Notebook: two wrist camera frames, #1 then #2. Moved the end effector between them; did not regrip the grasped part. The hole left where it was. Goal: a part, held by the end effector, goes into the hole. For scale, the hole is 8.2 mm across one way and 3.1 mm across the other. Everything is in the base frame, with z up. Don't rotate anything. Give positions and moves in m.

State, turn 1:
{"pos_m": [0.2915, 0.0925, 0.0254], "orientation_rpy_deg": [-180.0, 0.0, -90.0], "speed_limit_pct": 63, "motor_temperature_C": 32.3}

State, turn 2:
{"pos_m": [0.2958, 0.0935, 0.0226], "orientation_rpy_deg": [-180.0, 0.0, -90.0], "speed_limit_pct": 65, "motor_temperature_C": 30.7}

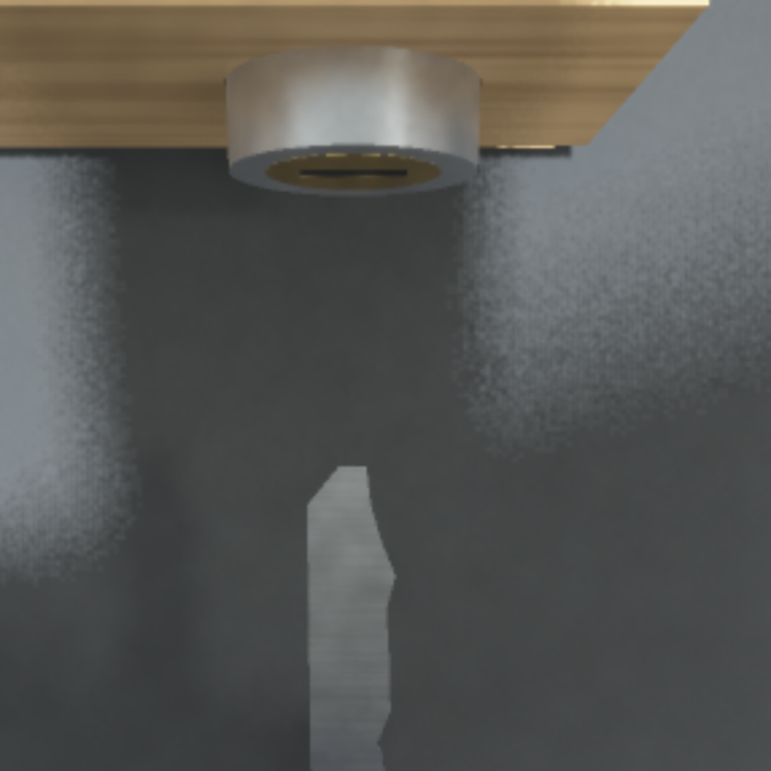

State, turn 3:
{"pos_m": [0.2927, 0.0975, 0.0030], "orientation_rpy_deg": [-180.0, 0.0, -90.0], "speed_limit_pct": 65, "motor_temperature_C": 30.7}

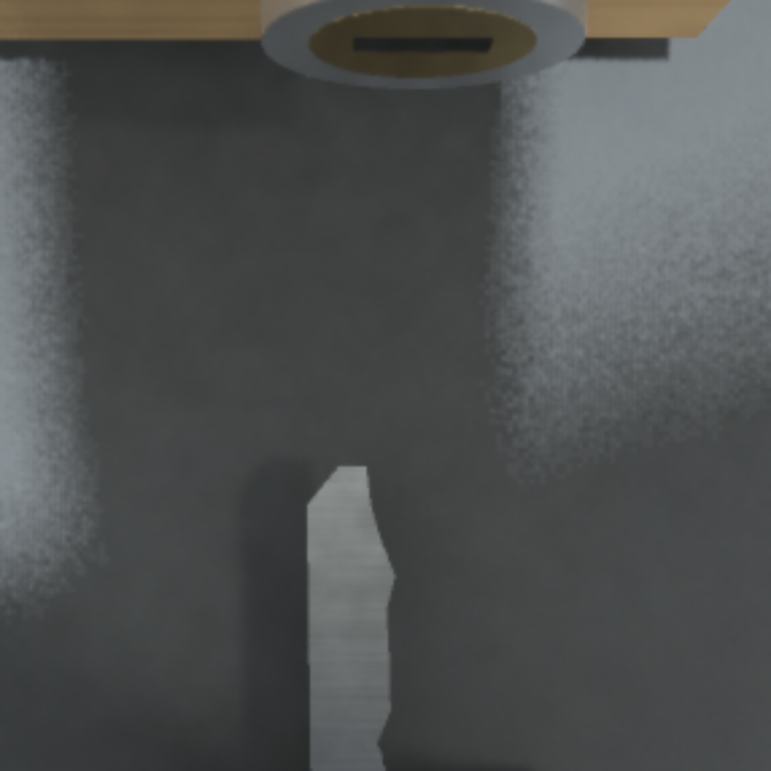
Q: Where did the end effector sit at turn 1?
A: [0.2915, 0.0925, 0.0254]
